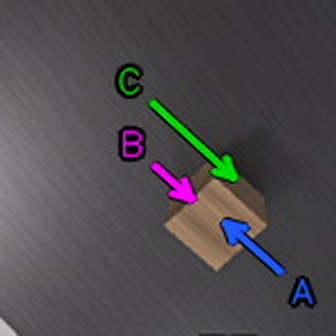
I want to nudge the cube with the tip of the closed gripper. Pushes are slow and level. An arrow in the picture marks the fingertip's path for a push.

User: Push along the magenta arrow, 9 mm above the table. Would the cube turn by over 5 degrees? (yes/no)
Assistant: yes
